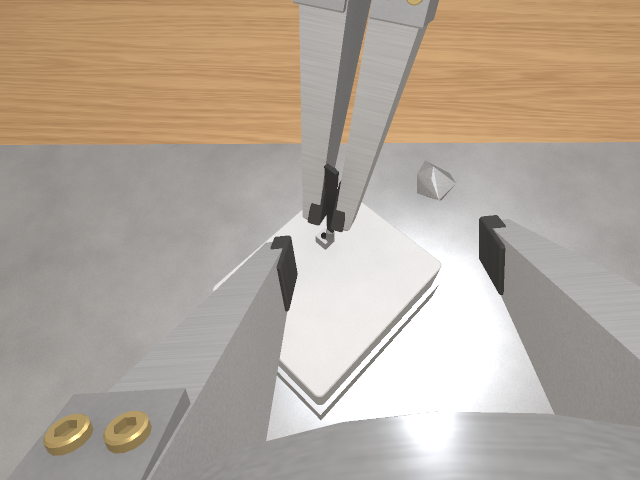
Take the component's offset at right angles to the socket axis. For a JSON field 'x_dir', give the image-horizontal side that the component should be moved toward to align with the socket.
left
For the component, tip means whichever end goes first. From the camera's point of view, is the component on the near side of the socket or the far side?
The near side.
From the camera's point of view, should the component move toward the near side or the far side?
Toward the far side.
